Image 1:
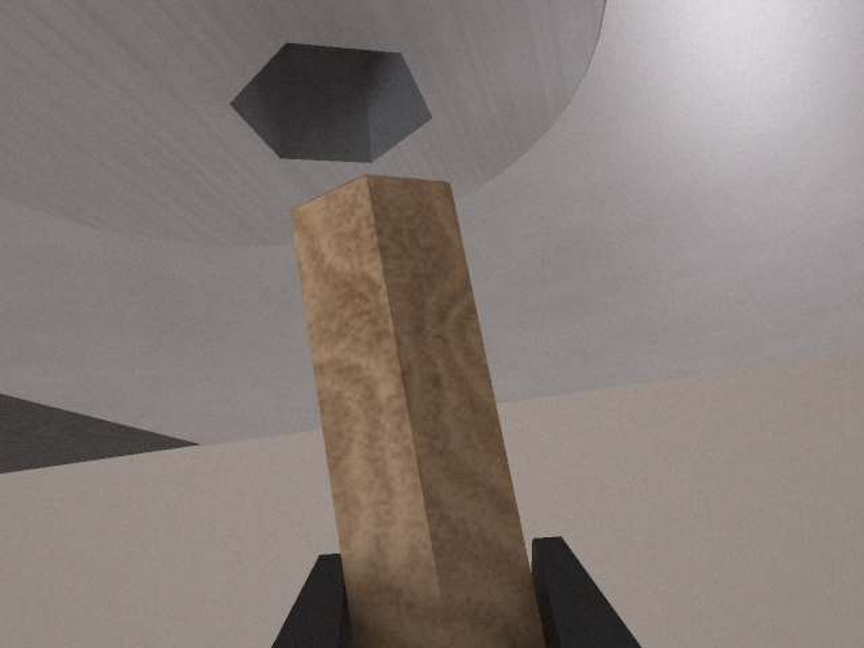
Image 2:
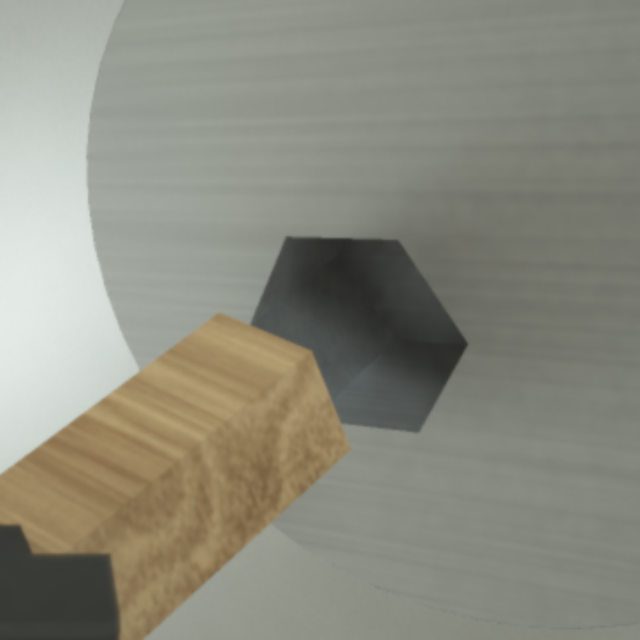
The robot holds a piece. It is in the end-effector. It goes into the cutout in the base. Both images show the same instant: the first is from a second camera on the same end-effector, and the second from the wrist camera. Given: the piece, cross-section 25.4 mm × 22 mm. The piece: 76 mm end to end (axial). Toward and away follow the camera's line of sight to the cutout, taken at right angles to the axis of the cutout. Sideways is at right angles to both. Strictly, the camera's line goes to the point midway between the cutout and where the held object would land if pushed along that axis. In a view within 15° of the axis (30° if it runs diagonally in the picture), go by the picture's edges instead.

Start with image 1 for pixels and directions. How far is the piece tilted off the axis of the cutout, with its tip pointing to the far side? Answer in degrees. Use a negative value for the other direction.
-5
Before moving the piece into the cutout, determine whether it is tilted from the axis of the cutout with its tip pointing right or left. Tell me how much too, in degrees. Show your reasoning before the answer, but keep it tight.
Tip at (373, 212)
50 mm back along its center line: (437, 569)
If it were straight, that would be at (403, 576)
The difference has a component of 36.3 px right
At about 7.99 px/mm, that's 36.3 / 7.99 = 4.5 mm
Its tail end leans asin(4.5 / 50) = 5° that way, so its tip points left
Final answer: Left, 5 degrees
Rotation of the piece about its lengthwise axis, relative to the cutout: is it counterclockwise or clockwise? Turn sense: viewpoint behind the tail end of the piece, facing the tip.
Clockwise
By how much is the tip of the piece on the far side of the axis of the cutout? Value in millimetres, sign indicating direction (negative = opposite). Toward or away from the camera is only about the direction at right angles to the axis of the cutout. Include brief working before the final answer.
Image 1: tip at (373, 212), cutout at (334, 111)
Image 2: tip at (261, 404), cutout at (352, 335)
Let g be the gap along the axis, d the offset away from image 1's camera, and s the offset to the right in image 1
s ≈ 4.6 mm
In image 1 it looks 13.9 mm out along the axis: 0.8 g + 0.6 d - 0.02 s = 13.9
In image 2 it looks -1.2 mm across the axis (down is positive): -0.88 d + 0.47 s = -1.2
Solving: g = 14.6 mm, d = 3.8 mm
Final answer: 3.8
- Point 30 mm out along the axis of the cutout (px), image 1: (347, 302)
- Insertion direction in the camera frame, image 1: [-0.10, -0.95, 0.31]
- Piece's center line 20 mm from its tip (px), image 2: (159, 489)
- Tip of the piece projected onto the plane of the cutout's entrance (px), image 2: (318, 353)
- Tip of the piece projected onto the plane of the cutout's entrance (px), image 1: (366, 125)
